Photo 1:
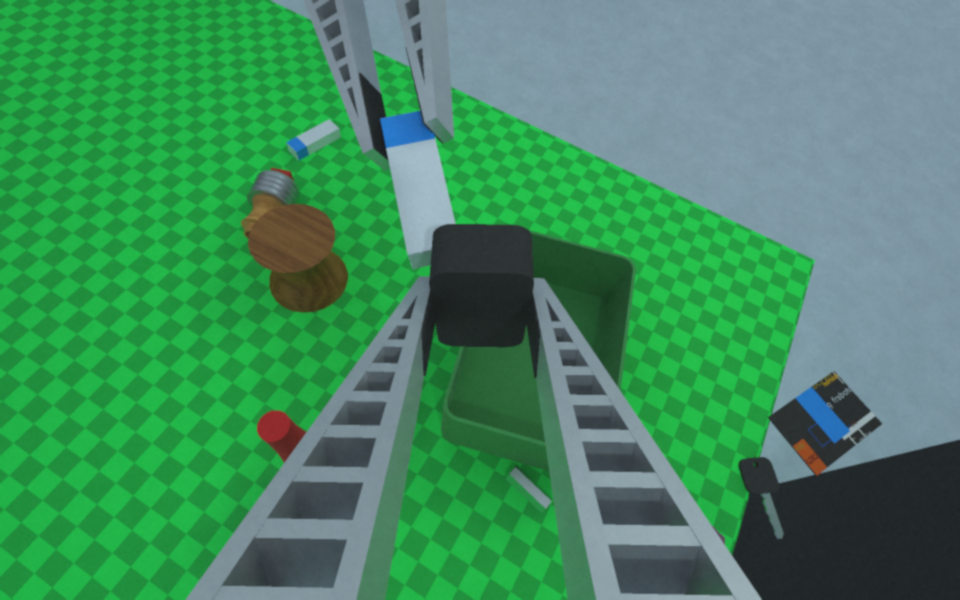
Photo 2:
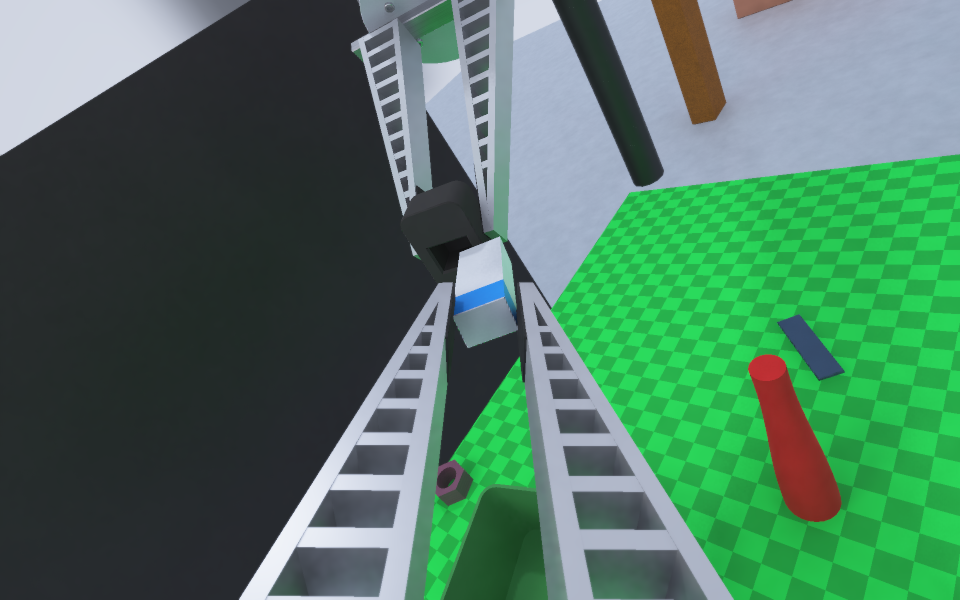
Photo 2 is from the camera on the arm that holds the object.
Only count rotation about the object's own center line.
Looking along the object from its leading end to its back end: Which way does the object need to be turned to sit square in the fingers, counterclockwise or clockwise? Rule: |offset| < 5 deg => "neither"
Counterclockwise
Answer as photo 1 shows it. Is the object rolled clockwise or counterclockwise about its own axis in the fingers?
Clockwise
